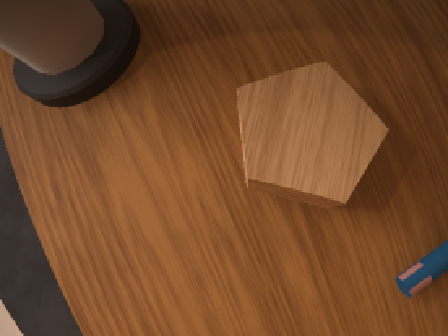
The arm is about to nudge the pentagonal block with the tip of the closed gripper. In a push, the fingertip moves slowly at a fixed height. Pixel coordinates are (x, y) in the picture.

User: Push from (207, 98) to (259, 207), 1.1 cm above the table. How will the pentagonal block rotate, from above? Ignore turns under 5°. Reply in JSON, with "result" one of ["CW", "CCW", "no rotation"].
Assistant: {"result": "CCW"}
